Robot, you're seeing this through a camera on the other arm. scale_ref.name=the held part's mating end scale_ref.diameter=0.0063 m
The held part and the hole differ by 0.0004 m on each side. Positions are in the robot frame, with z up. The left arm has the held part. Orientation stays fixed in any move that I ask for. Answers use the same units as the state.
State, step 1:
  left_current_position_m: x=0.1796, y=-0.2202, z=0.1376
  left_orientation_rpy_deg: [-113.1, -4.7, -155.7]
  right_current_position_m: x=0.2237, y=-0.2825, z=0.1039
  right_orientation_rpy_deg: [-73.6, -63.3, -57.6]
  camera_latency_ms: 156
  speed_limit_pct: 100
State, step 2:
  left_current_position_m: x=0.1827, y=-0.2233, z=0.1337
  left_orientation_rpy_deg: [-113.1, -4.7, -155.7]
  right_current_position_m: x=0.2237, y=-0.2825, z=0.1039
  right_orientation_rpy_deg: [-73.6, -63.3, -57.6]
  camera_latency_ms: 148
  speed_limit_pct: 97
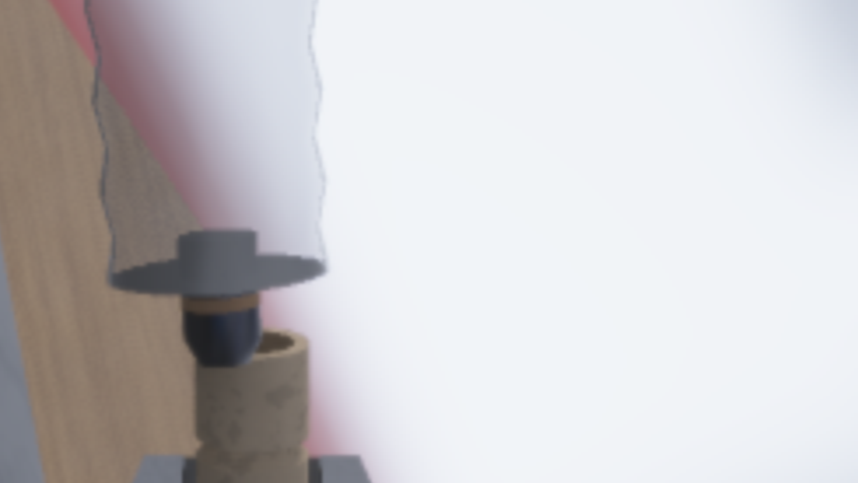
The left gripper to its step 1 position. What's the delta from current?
x=-0.0031, y=0.0031, z=0.0039
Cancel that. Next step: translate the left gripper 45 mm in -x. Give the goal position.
x=0.1377, y=-0.2233, z=0.1337
